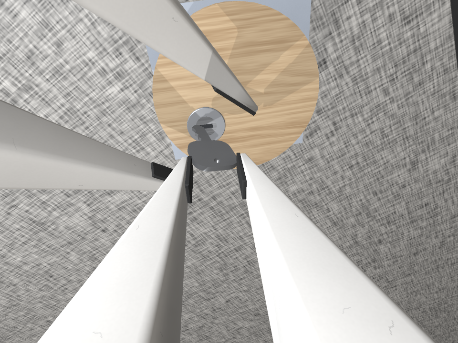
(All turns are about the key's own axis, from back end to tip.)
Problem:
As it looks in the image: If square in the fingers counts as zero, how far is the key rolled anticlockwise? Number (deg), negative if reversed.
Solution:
-12.5
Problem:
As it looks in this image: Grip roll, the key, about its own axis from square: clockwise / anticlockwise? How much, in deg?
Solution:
12.5 deg clockwise
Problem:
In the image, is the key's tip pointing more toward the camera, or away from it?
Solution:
away
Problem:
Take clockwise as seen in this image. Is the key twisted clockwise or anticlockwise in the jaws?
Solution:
clockwise
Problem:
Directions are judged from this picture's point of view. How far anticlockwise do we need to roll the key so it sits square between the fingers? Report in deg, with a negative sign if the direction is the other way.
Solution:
12.5
